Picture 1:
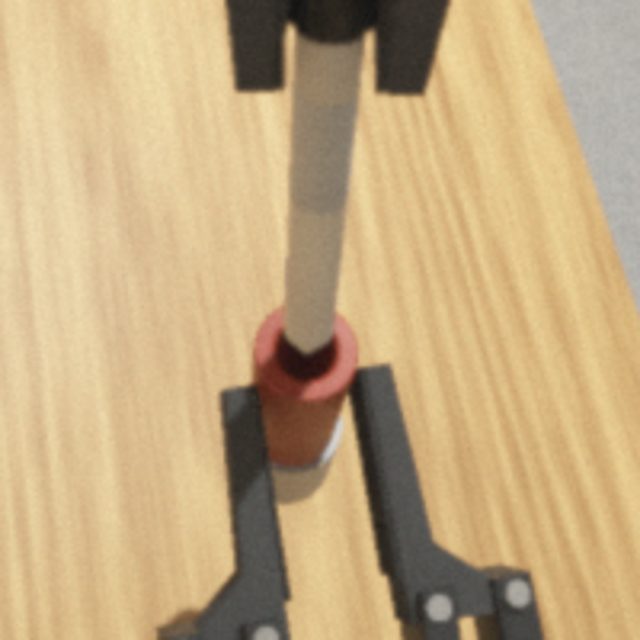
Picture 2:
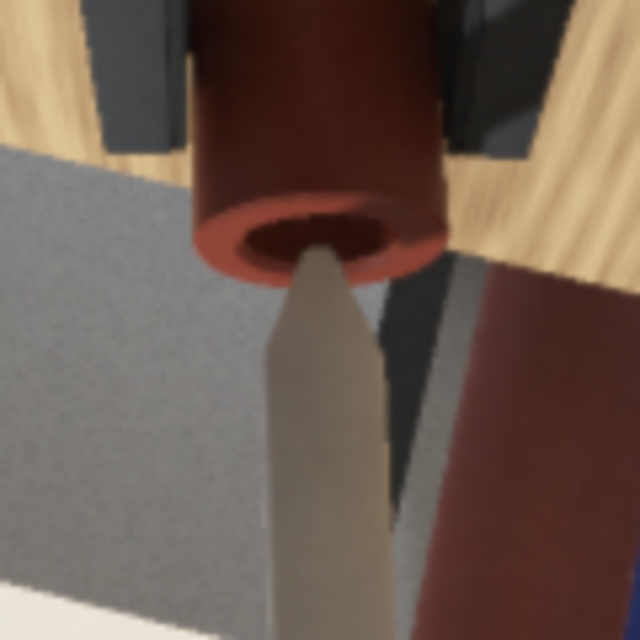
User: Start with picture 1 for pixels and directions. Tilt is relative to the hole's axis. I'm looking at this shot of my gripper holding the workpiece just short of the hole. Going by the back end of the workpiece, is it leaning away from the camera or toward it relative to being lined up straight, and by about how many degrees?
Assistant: Away from the camera, 8°

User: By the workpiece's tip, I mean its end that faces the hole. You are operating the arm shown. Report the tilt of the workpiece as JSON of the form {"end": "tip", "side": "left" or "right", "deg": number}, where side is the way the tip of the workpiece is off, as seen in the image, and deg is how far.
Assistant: {"end": "tip", "side": "right", "deg": 4}
